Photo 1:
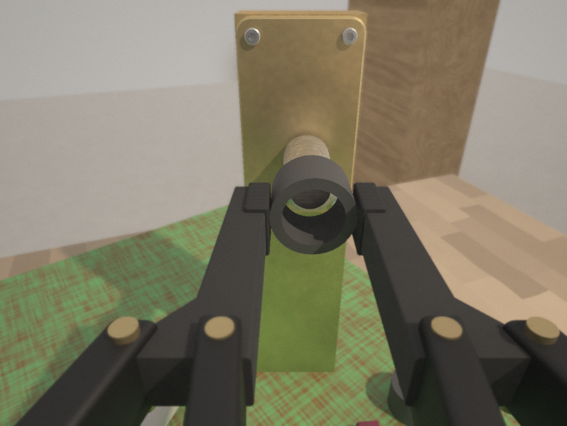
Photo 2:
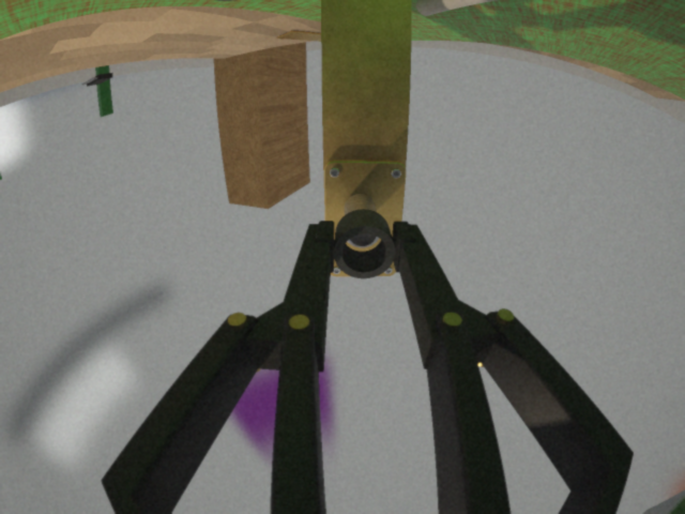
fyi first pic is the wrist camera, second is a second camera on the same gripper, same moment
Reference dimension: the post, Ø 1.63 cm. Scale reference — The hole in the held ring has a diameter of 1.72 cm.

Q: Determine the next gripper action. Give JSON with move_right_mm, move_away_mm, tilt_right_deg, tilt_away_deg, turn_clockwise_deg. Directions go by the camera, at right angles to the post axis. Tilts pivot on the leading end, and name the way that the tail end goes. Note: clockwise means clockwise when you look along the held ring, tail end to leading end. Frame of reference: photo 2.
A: {"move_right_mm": 0.0, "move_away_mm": 0.0, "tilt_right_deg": 0, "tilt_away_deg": 0, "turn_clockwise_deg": 0}
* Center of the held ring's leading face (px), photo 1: (310, 191)
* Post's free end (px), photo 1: (310, 191)
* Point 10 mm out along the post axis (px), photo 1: (312, 207)
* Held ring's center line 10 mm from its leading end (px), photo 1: (312, 207)
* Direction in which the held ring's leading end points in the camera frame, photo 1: [0.00, -0.51, 0.86]
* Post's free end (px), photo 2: (362, 233)
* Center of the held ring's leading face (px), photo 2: (362, 234)
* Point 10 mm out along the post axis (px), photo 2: (363, 245)
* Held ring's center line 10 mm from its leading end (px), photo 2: (363, 245)
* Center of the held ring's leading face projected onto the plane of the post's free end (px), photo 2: (362, 233)
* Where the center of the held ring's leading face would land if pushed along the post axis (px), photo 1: (310, 191)
